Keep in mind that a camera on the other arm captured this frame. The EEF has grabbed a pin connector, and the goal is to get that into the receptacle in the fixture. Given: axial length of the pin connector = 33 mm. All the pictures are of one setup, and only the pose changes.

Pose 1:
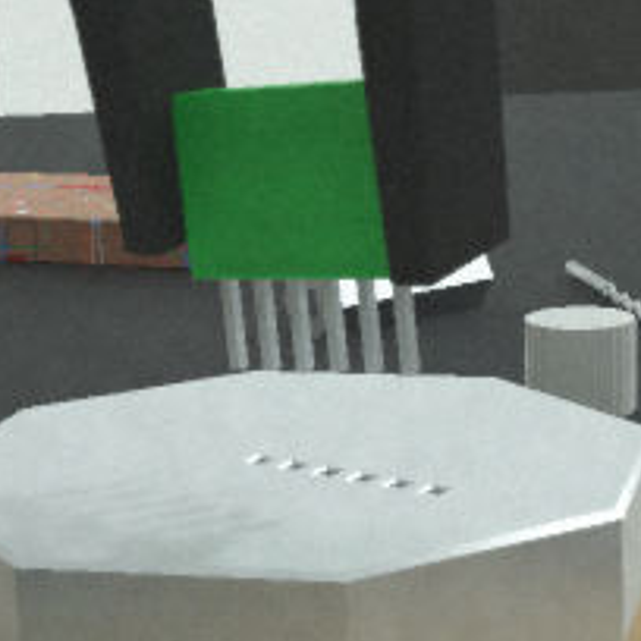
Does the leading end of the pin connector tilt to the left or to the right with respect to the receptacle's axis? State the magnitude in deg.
right, 5°
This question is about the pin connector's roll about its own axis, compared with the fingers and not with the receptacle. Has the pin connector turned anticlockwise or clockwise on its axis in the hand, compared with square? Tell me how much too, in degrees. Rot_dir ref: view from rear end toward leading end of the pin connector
0°
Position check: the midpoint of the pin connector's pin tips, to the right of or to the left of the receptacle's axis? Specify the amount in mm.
left, 2 mm
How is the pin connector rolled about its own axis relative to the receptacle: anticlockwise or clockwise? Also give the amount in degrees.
clockwise, 1°
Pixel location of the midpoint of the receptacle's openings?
(345, 474)
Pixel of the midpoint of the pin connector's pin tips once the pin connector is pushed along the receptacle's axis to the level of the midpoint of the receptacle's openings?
(325, 477)

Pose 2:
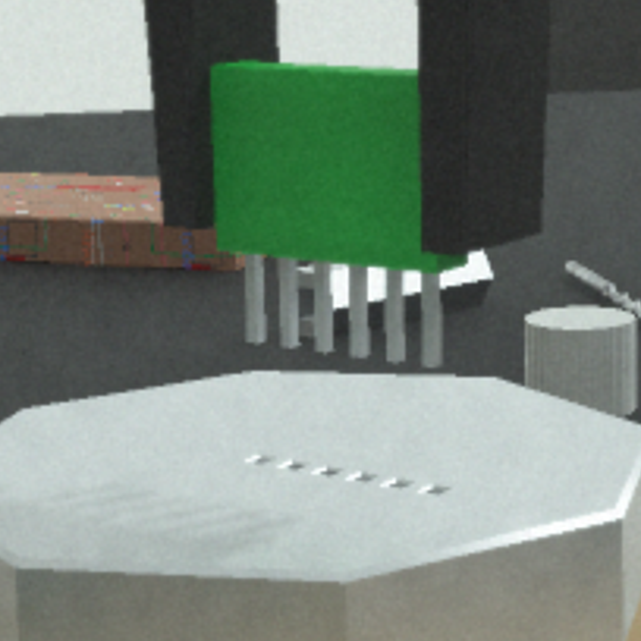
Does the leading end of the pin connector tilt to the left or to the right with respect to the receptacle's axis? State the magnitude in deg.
0°
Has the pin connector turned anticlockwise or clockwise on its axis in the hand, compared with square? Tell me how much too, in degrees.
0°
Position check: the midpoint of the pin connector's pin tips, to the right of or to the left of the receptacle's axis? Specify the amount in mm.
0 mm
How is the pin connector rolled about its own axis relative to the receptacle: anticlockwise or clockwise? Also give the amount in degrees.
0°
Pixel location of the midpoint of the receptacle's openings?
(345, 474)
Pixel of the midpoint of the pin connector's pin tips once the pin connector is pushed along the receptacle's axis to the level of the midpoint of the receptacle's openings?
(345, 474)

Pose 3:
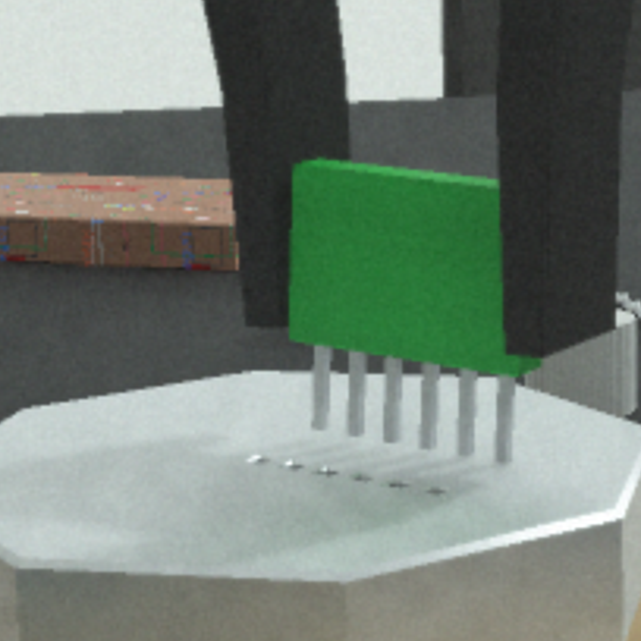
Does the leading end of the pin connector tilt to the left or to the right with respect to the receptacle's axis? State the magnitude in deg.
left, 3°
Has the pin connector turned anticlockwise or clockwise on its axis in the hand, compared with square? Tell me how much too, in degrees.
anticlockwise, 6°
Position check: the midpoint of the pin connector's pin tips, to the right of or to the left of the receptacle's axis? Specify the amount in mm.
right, 8 mm
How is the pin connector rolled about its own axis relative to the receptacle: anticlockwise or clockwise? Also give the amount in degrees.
anticlockwise, 6°
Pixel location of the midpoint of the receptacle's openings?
(345, 474)
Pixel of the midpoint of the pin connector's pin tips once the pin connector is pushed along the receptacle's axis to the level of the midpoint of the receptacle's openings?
(409, 451)

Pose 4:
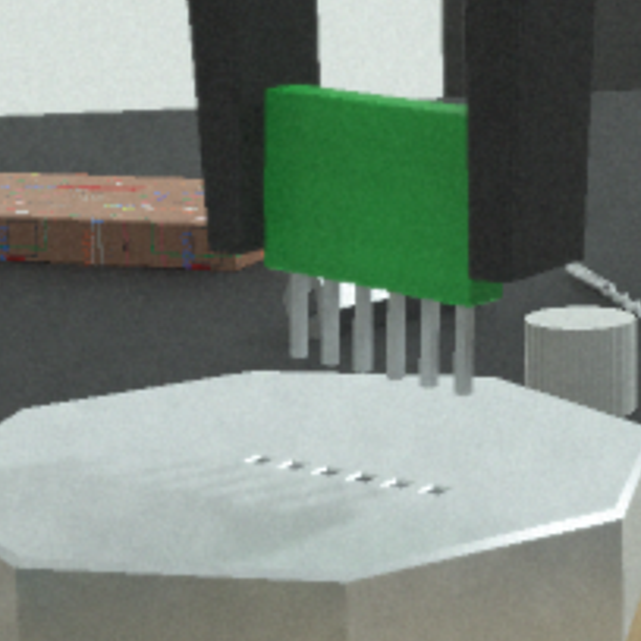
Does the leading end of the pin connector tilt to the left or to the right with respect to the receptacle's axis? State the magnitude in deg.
left, 2°
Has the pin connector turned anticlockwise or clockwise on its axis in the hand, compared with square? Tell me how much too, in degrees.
clockwise, 4°
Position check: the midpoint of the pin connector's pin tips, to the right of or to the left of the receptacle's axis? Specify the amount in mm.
right, 4 mm
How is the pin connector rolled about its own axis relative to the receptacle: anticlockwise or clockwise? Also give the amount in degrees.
clockwise, 4°
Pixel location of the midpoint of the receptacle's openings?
(345, 474)
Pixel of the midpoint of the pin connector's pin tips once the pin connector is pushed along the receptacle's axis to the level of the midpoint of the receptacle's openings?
(381, 458)

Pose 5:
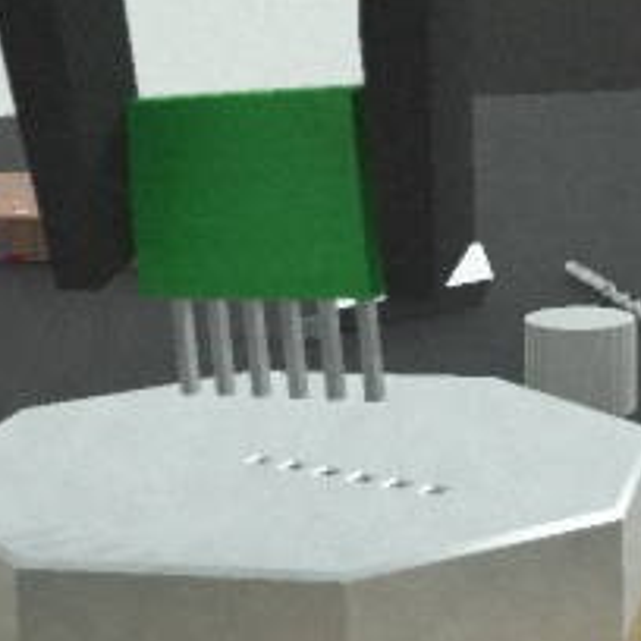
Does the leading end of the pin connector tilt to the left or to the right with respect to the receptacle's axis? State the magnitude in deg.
right, 4°
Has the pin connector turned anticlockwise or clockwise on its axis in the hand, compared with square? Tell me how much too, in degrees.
clockwise, 18°
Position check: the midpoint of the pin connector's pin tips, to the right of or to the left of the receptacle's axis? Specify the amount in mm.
left, 7 mm
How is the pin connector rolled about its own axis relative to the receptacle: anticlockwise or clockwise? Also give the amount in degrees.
0°
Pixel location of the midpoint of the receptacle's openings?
(345, 474)
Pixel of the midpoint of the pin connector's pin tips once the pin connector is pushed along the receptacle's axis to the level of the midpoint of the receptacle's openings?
(284, 519)

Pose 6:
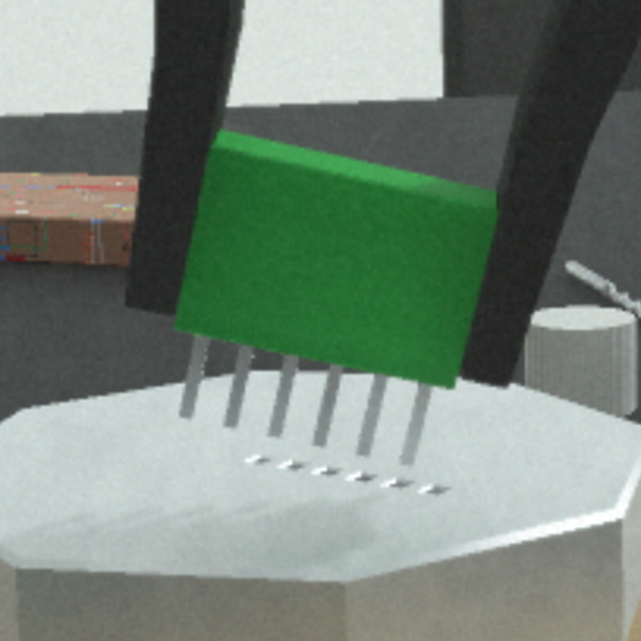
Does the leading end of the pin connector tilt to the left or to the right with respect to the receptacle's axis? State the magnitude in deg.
left, 13°
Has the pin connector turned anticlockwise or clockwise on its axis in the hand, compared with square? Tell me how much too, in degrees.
0°
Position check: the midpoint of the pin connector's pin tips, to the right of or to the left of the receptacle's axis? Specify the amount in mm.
left, 5 mm
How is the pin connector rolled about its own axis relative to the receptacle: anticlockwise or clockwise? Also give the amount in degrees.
anticlockwise, 34°
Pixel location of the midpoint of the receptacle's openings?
(345, 474)
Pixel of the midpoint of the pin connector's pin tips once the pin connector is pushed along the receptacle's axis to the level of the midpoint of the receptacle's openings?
(298, 492)

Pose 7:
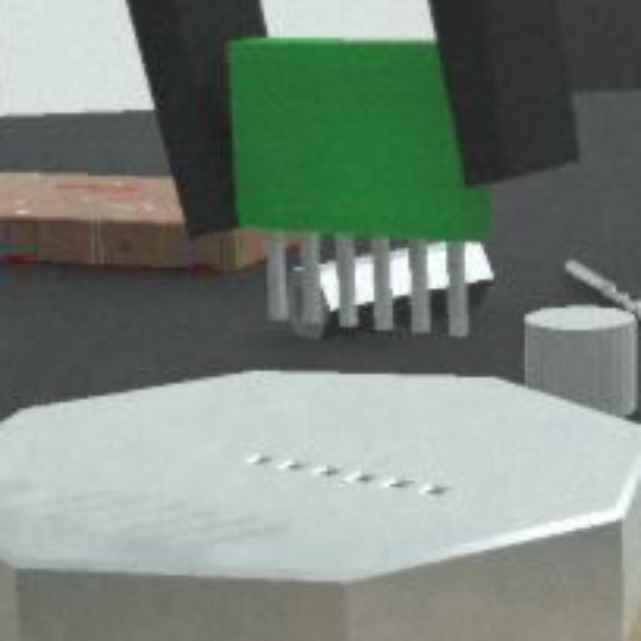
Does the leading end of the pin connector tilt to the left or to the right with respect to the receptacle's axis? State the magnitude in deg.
right, 1°
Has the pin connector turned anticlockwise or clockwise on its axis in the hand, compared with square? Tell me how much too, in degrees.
0°
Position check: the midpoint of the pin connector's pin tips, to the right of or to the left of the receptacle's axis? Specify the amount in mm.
right, 3 mm
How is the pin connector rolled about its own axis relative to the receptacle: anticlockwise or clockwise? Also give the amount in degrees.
anticlockwise, 1°
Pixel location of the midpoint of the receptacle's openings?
(345, 474)
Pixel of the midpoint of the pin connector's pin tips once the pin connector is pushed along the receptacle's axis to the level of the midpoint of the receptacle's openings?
(370, 473)

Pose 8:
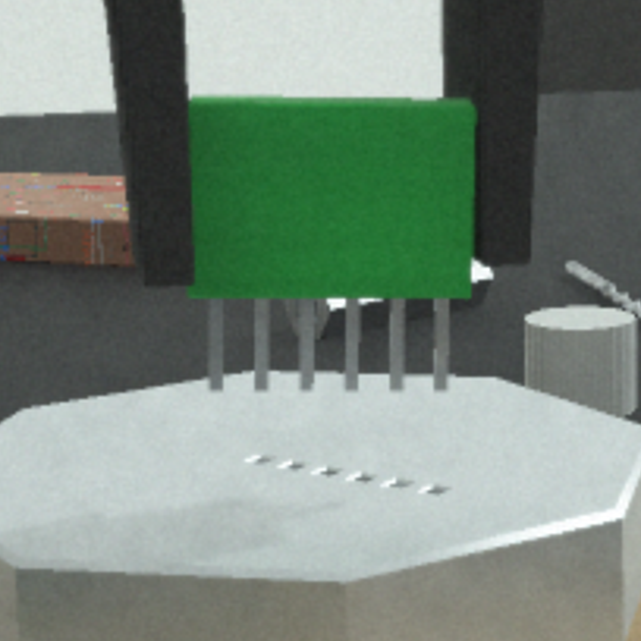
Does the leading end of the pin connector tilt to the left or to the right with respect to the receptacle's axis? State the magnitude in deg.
left, 2°
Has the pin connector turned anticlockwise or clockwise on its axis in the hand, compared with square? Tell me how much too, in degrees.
clockwise, 9°
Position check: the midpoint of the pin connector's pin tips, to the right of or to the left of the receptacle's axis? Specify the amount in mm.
left, 2 mm
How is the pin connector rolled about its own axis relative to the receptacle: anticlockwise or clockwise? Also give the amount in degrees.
anticlockwise, 38°
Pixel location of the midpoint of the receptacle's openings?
(345, 474)
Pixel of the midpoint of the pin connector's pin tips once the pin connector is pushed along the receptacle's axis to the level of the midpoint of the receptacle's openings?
(331, 486)
